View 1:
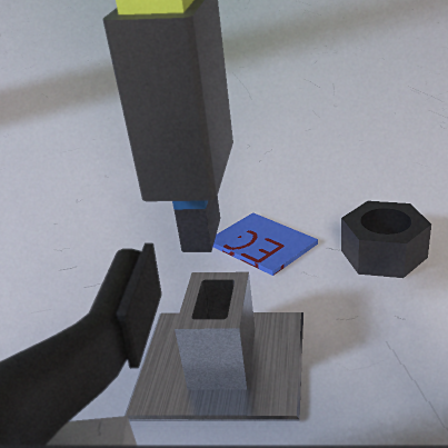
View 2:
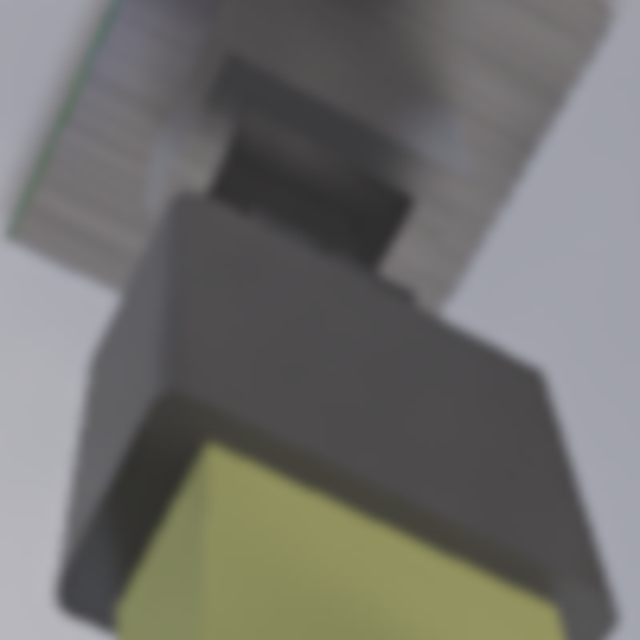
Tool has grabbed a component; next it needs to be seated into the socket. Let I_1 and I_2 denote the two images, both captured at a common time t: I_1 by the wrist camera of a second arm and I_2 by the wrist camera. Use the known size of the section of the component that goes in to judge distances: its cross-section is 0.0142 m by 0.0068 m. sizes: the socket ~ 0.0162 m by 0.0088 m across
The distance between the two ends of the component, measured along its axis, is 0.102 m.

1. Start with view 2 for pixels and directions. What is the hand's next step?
It's lined up and straight, so push it straight in.

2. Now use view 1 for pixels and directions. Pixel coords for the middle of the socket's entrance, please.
[213, 298]

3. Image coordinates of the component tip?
[202, 236]

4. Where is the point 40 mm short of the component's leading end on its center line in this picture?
[174, 61]

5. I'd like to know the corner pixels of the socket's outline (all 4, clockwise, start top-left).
[201, 279], [235, 279], [227, 319], [190, 319]

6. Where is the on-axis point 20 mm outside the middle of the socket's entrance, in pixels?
[203, 231]

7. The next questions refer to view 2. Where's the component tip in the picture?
[312, 286]

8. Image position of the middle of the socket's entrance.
[309, 201]

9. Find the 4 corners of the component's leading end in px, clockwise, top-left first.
[253, 208], [410, 288], [368, 361], [213, 283]

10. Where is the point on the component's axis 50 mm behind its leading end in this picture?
[336, 598]

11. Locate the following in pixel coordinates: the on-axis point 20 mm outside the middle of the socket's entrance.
[316, 286]

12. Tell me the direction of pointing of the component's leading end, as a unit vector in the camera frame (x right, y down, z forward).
[-0.01, -0.57, 0.82]

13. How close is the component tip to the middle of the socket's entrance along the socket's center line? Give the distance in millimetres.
18.7 mm

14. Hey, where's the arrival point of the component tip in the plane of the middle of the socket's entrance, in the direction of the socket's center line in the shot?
[306, 207]

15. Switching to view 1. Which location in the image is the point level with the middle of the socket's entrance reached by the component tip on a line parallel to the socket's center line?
[212, 298]
